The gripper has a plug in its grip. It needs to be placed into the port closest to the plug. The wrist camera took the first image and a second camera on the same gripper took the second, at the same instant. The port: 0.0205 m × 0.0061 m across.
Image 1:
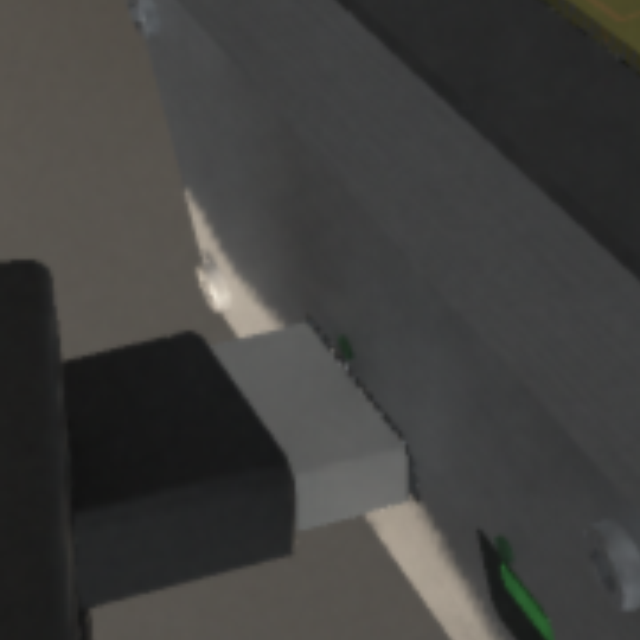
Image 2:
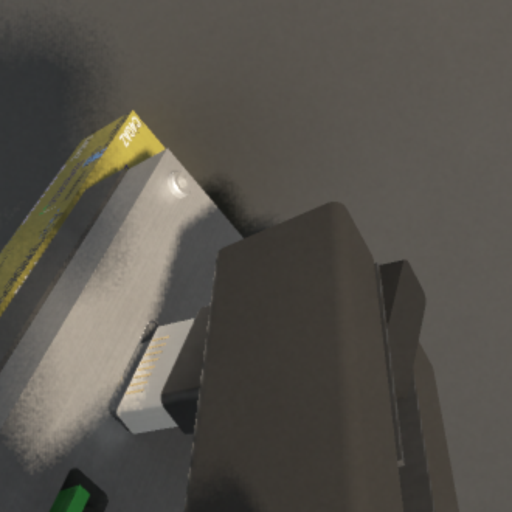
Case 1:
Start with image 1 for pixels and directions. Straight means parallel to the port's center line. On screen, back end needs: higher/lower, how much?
Lower, 6°
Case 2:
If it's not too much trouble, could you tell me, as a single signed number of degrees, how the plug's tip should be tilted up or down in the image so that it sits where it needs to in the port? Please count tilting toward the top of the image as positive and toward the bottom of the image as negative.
+6°
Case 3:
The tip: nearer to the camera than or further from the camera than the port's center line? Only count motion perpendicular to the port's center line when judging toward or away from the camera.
Nearer
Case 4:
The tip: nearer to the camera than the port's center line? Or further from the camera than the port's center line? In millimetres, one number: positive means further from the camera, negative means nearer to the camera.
-0.8
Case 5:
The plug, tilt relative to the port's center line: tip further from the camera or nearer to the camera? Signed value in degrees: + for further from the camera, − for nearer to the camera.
6
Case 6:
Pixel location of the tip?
(356, 408)
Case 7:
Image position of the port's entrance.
(361, 405)
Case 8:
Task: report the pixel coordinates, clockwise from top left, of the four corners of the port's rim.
(306, 312), (408, 445), (422, 507), (319, 371)
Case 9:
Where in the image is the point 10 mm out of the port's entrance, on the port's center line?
(246, 450)
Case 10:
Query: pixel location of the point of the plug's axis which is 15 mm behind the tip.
(178, 453)
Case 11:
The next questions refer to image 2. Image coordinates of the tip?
(146, 378)
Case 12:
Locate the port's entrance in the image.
(142, 374)
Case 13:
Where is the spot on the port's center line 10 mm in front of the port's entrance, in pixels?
(187, 357)
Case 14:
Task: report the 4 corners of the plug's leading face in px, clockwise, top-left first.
(157, 325), (174, 347), (133, 436), (114, 412)
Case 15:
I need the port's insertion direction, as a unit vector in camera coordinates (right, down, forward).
[-0.80, 0.33, 0.51]
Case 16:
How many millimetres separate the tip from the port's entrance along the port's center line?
0.6 mm
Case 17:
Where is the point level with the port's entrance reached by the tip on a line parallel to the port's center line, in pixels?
(143, 379)
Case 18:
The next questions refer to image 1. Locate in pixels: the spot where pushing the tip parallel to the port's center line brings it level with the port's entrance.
(363, 405)
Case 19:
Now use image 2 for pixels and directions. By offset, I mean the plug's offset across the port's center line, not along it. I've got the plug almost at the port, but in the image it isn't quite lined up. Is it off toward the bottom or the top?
bottom
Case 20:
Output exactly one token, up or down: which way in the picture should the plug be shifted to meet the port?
up
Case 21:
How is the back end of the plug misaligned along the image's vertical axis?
Tilted down
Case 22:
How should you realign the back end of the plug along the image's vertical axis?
Tilt it up
